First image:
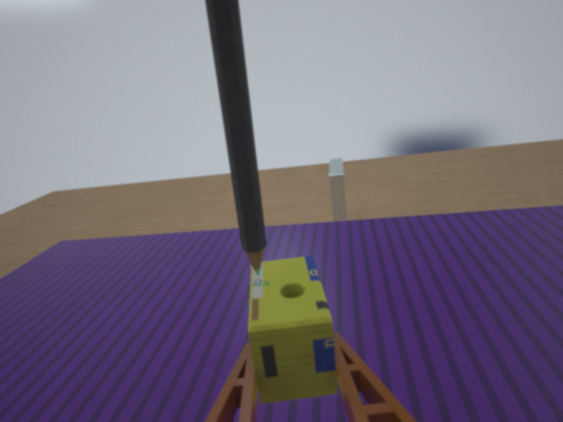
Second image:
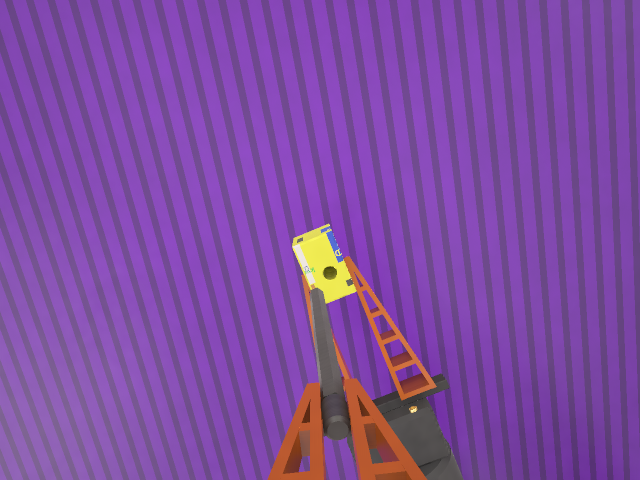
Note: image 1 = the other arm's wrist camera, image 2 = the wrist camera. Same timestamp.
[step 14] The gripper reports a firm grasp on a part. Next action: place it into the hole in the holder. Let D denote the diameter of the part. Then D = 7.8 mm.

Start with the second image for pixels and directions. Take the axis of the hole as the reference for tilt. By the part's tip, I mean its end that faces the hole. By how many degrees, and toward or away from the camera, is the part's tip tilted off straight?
2 degrees, toward the camera.
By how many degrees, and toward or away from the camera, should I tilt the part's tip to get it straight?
2 degrees, away from the camera.
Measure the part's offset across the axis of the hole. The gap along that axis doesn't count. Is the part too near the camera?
No
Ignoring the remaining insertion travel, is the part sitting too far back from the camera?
Yes.
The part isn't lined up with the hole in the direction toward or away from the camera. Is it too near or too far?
Too far
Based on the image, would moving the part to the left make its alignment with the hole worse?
Yes
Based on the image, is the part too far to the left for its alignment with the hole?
Yes
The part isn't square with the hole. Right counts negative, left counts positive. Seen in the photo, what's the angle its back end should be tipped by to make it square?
2°
